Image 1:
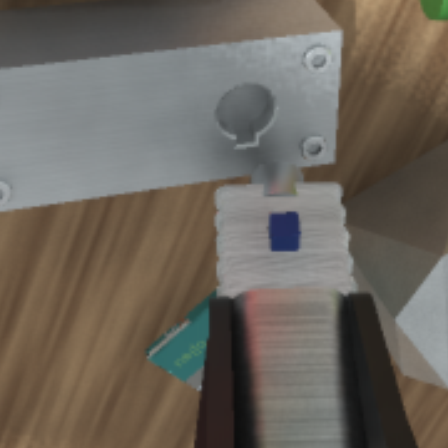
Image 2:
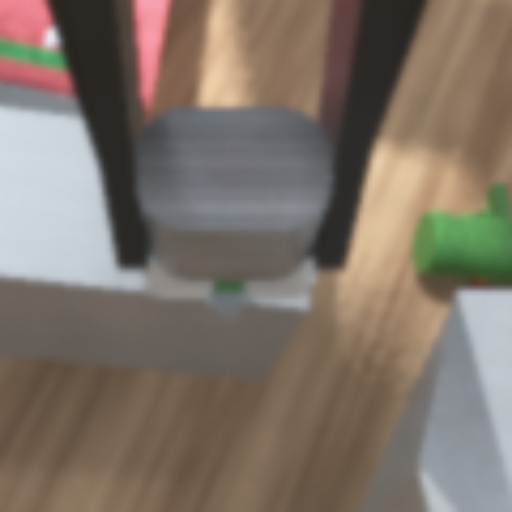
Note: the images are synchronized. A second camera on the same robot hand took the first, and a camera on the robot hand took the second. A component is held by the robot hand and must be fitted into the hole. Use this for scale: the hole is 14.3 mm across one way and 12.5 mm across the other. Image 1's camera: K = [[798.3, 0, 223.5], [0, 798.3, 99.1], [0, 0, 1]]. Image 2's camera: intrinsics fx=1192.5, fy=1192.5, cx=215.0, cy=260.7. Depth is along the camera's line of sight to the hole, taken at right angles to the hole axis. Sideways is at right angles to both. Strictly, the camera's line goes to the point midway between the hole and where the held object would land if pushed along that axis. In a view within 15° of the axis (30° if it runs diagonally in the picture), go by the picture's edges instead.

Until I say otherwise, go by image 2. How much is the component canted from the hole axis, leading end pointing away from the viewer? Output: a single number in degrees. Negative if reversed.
20
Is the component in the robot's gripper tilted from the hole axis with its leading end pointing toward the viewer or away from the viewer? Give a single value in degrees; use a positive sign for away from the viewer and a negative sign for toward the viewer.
20
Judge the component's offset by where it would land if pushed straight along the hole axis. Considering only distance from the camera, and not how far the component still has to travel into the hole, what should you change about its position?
Move it farther from the camera
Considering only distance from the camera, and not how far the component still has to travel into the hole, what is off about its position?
It is too close to the camera
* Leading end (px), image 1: [276, 176]
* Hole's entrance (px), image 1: [246, 112]
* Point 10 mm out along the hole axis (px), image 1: [259, 136]
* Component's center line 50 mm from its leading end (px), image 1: [296, 406]
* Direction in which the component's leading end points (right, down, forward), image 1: [-0.02, -0.72, 0.69]
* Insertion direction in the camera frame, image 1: [-0.23, -0.46, 0.86]
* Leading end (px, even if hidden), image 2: [228, 275]
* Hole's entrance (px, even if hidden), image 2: [191, 212]
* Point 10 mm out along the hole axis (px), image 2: [203, 180]
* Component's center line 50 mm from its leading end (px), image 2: [232, 192]
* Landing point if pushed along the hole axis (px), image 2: [221, 289]
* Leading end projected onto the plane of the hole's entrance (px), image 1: [270, 164]
